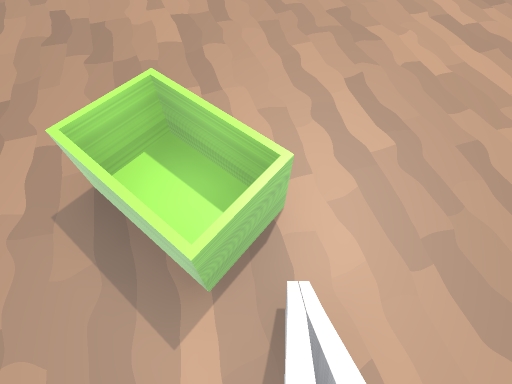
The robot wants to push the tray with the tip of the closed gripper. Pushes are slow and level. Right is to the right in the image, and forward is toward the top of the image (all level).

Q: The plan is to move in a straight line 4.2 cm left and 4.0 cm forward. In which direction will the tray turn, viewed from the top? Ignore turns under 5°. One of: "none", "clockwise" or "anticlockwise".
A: none

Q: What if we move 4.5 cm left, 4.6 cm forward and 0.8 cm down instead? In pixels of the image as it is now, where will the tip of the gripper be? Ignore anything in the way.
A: (205, 215)
